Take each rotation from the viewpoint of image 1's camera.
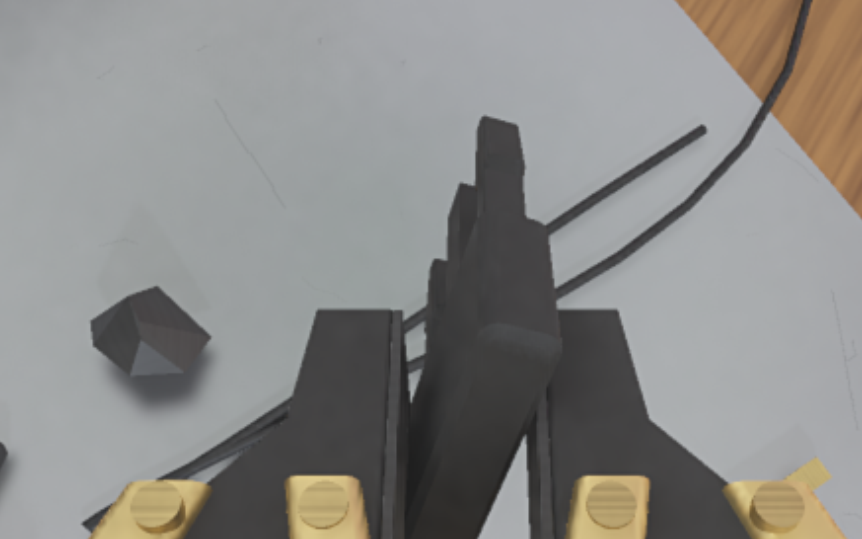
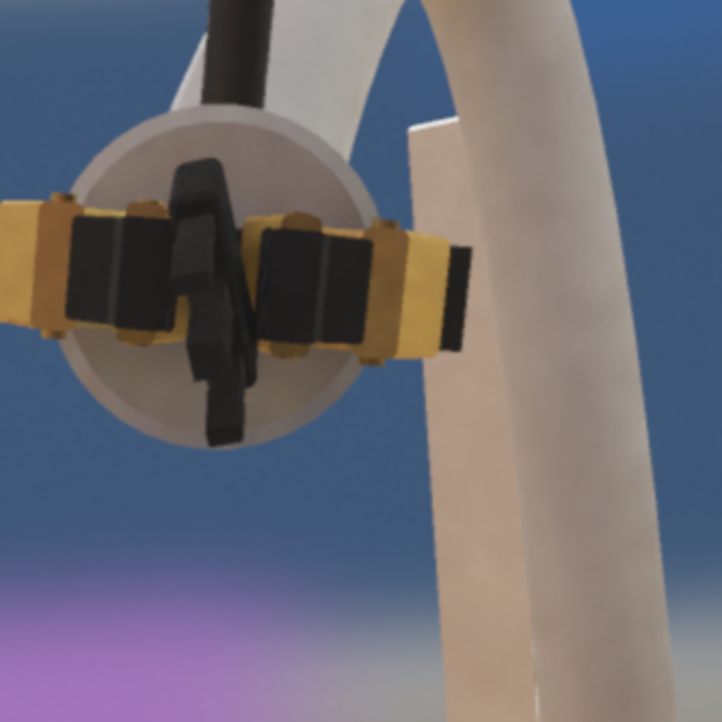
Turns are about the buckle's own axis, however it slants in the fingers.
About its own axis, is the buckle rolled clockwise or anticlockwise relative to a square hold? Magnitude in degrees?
Clockwise, 17 degrees
